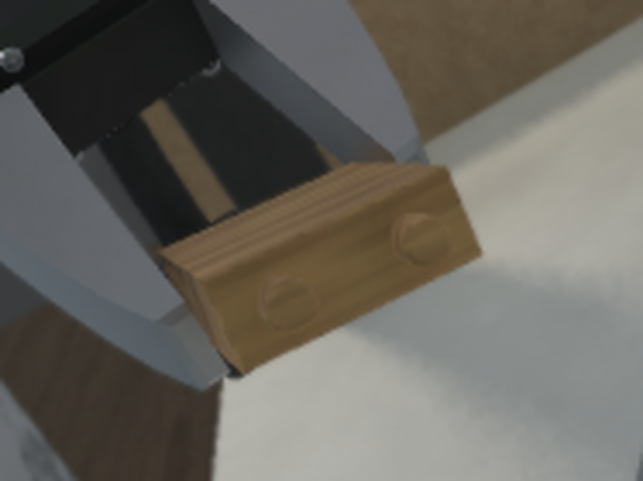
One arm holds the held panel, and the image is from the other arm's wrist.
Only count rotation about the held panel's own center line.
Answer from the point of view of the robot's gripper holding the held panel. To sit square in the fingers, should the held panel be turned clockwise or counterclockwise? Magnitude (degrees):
Clockwise, 11°
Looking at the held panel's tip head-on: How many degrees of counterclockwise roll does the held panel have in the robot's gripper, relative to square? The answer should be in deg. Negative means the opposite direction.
-11
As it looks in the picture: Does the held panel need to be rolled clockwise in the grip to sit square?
No
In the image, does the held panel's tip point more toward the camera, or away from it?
Toward
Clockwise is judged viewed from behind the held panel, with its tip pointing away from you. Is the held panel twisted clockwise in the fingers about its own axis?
No
